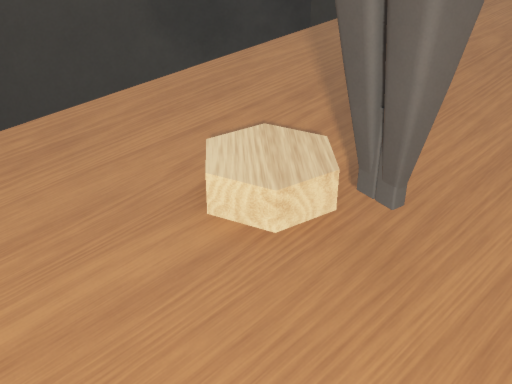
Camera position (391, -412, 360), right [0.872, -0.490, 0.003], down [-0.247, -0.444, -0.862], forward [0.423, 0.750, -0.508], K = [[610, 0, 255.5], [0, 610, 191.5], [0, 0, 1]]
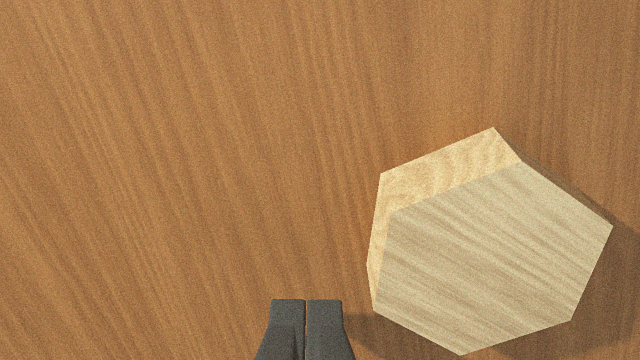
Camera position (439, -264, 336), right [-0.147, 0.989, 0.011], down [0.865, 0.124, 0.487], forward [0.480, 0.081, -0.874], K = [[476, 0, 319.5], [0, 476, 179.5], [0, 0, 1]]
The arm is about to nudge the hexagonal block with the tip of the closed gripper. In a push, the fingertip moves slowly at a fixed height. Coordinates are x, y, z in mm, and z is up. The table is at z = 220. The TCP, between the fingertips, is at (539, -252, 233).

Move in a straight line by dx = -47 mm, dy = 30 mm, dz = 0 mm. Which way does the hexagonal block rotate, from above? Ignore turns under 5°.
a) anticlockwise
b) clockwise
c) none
b

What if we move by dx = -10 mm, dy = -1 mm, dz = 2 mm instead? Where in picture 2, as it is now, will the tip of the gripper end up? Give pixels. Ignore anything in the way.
(308, 284)

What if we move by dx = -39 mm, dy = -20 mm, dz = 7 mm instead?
(242, 197)
